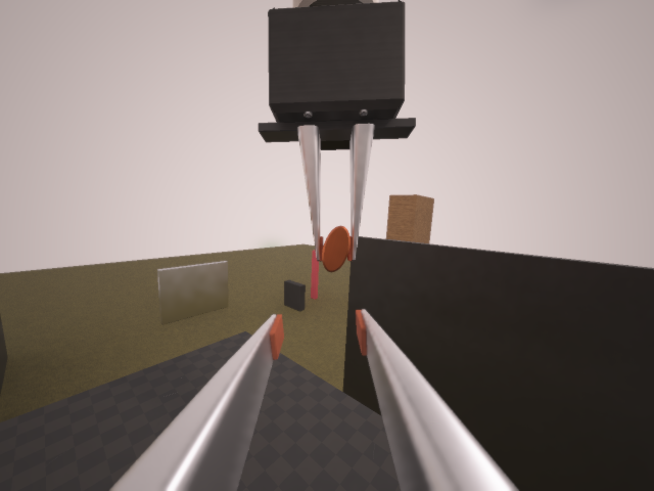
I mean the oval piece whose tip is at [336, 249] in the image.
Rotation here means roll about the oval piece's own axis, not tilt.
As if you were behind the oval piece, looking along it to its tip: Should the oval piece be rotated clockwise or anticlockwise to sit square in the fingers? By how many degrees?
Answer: 16.0° clockwise
